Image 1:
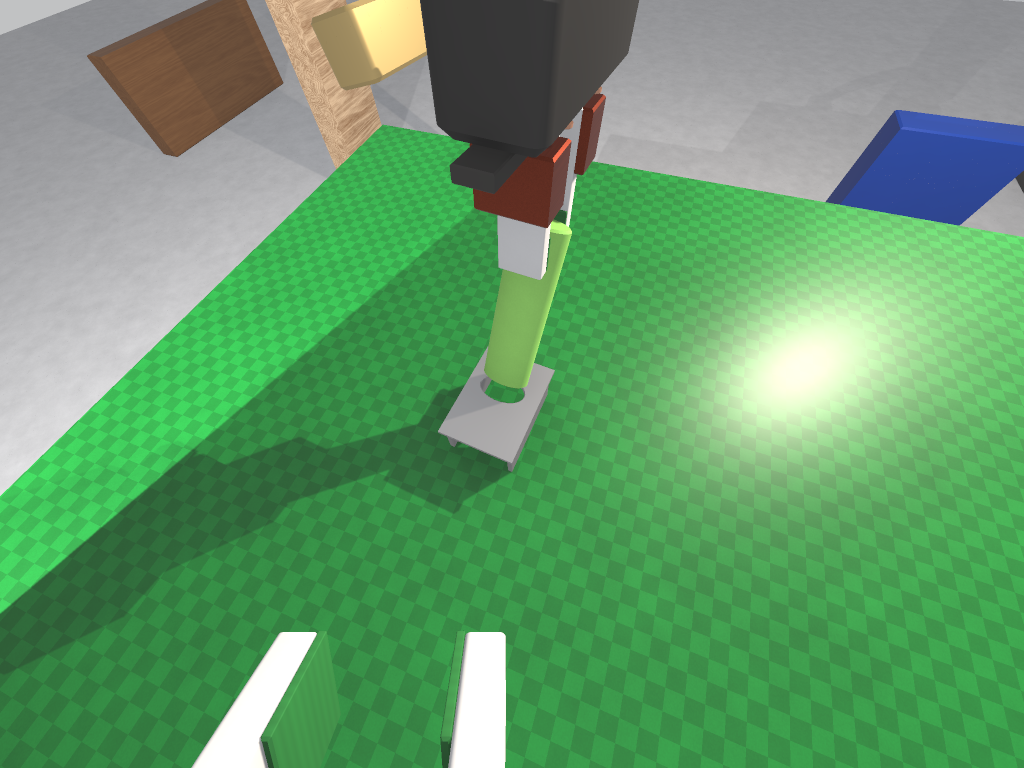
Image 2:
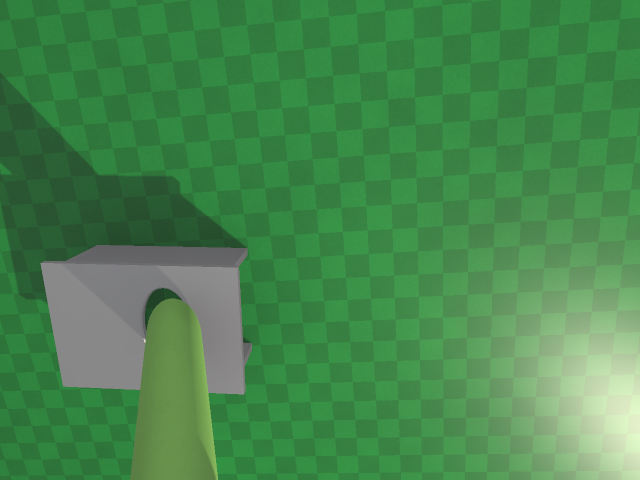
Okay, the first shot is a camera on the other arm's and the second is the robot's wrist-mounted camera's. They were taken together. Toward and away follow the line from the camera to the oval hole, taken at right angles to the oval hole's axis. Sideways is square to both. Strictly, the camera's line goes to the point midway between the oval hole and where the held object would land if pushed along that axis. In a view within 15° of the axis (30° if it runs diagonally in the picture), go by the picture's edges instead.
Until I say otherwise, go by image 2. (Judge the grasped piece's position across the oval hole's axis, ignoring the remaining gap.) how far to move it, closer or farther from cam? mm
farther, 4 mm
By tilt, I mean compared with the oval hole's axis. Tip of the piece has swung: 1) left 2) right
1
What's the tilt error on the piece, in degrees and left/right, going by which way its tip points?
19° left
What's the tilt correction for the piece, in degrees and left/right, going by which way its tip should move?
19° right
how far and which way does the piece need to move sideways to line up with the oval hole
4 mm left
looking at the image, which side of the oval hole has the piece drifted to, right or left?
right
